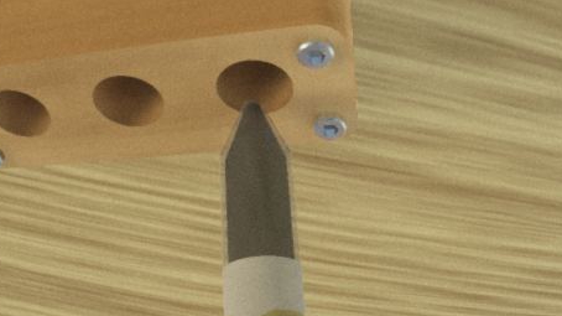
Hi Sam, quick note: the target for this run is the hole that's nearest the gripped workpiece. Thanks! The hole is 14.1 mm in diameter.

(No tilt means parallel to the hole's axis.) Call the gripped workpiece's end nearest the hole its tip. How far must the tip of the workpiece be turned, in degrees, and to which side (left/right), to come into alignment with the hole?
6 degrees, right
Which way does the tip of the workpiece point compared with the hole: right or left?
Left
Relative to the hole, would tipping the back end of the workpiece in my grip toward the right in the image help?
No
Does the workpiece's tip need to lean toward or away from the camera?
It needs to lean away from the camera.
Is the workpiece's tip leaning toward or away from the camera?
It's leaning toward the camera.
